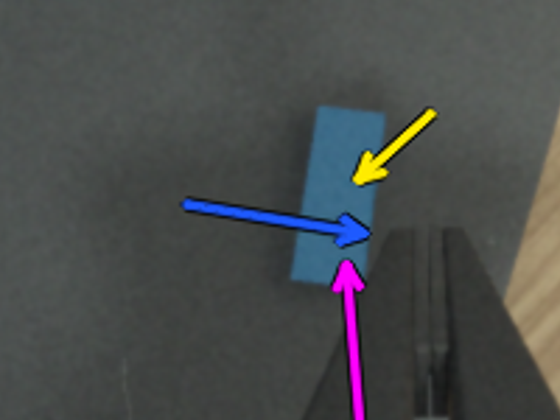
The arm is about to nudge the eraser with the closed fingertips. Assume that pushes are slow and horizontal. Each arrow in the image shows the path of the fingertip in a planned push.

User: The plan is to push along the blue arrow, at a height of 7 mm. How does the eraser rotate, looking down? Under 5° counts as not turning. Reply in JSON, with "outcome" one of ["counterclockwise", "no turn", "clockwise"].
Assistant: {"outcome": "counterclockwise"}
